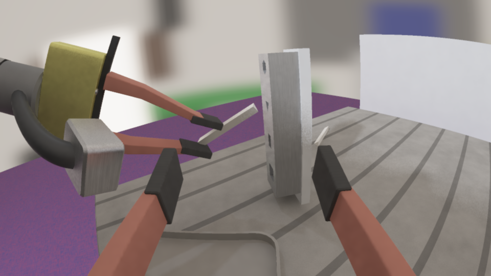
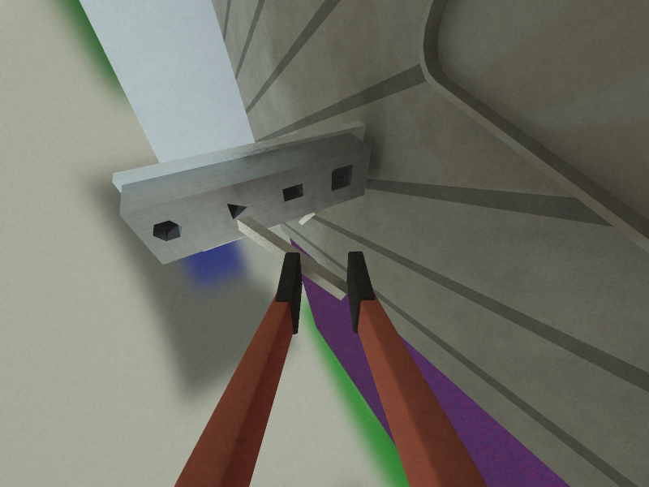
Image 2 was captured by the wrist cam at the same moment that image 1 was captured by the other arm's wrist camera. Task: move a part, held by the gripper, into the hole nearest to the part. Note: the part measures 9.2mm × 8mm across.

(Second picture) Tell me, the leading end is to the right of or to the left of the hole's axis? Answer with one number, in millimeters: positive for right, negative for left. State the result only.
0.2
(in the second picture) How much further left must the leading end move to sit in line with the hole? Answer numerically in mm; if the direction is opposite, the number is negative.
0.2
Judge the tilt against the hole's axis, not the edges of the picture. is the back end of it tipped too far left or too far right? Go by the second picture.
right
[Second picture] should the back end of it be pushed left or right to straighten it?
left
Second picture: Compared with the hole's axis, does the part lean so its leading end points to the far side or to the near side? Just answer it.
near side
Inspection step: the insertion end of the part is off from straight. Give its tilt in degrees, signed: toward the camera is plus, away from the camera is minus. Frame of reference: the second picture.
20°
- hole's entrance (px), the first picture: (267, 105)
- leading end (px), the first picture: (255, 107)
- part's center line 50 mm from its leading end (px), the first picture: (212, 134)
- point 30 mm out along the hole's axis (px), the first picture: (234, 109)
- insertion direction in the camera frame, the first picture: [0.98, -0.15, 0.12]
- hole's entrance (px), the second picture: (236, 210)
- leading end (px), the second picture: (241, 221)
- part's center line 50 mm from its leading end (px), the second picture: (320, 275)
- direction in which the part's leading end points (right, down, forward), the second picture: [-0.83, -0.55, 0.13]
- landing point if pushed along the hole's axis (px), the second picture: (236, 209)
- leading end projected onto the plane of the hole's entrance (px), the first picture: (267, 105)
